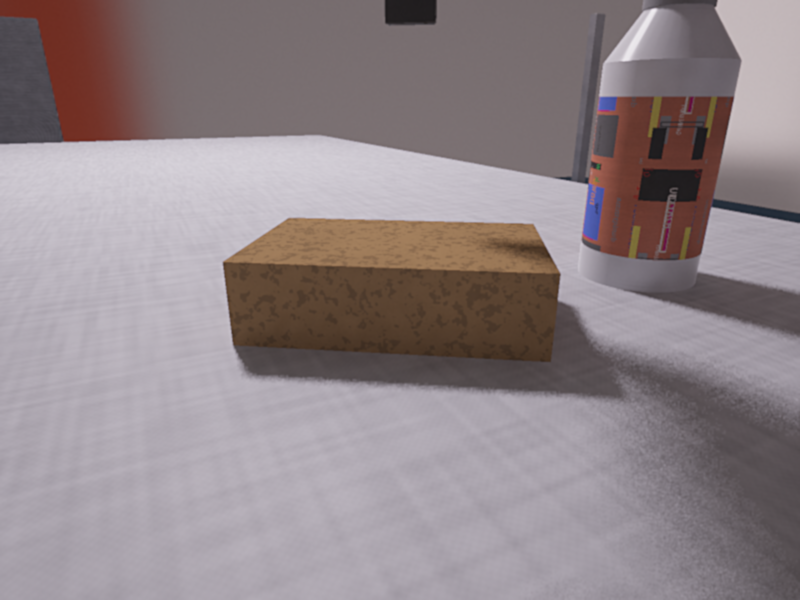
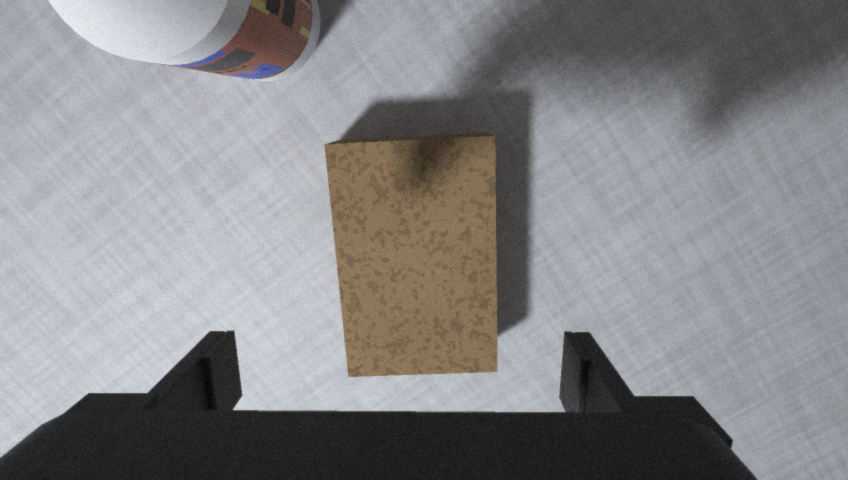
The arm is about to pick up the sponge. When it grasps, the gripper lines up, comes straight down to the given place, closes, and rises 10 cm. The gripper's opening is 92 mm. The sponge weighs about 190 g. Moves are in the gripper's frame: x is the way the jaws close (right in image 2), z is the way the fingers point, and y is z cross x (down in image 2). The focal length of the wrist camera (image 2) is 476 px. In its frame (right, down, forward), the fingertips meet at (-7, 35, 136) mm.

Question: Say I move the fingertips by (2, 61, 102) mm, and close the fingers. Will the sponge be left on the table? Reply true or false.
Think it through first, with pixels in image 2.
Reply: Open fingertips: (332, 367) and (506, 368)
Their height above the table: 8 mm
Way in: clear.
The fingers overlap it by 22 mm from their tips.
They meet a corner or a slope.
That's too steep for friction to hold.
Answer: true

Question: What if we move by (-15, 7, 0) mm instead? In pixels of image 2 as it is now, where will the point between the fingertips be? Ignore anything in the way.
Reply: (348, 385)

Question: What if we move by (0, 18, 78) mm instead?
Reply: (411, 310)

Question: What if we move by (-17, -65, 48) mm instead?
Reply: (356, 126)
